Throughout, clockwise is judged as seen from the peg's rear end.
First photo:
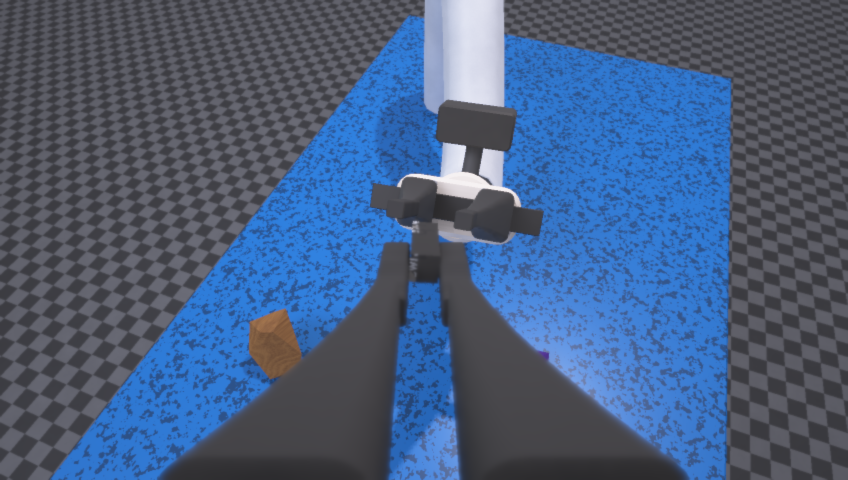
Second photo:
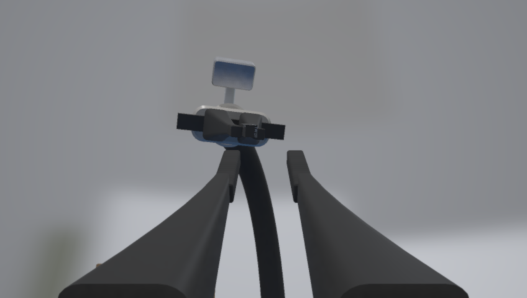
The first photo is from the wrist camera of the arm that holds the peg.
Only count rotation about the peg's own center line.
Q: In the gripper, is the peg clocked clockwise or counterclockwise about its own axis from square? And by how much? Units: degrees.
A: 5° clockwise
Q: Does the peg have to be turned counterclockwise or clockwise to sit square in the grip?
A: counterclockwise
